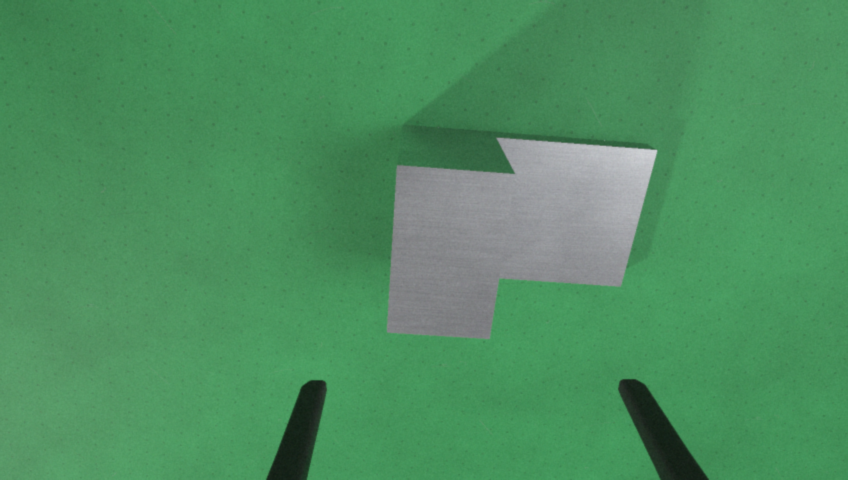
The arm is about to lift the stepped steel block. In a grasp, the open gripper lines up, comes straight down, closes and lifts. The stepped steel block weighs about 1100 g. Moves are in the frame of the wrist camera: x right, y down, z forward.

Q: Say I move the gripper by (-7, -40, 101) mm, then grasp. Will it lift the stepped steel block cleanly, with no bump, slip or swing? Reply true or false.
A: true

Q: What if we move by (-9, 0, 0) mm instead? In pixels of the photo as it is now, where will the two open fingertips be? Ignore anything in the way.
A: (281, 386) and (573, 385)

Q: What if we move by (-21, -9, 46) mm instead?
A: (281, 310) and (484, 310)
